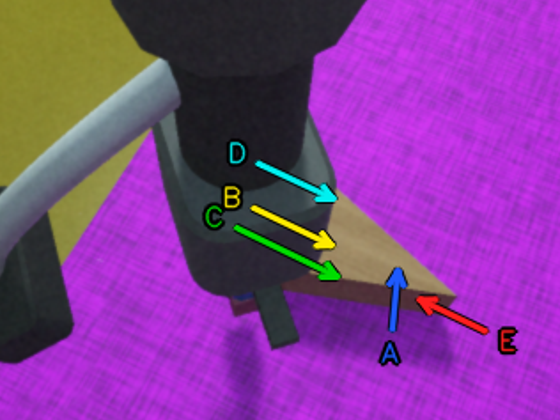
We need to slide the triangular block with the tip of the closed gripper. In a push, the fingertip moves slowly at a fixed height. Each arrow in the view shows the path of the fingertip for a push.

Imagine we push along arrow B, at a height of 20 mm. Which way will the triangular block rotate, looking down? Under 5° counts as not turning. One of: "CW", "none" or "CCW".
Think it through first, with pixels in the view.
The push goes from (253, 208) to (331, 245).
In the view, it goes mostly right.
The center of mass is at (346, 256). Projected to the push's height, it's at (347, 252).
The push's line passes through the center of mass.
Pushing right, through the center of mass, slides it with almost no turn.
Answer: none
